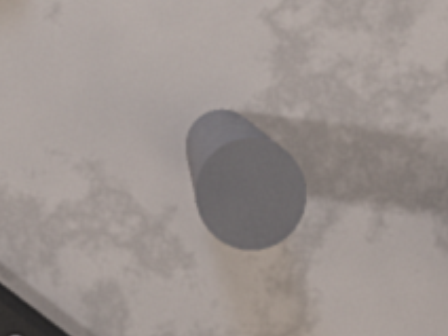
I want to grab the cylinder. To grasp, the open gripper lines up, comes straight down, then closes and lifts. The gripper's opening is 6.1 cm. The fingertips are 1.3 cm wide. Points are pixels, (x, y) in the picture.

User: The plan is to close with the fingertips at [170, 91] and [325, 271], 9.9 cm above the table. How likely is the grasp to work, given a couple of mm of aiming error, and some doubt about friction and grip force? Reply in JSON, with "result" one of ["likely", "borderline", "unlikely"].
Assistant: {"result": "likely"}
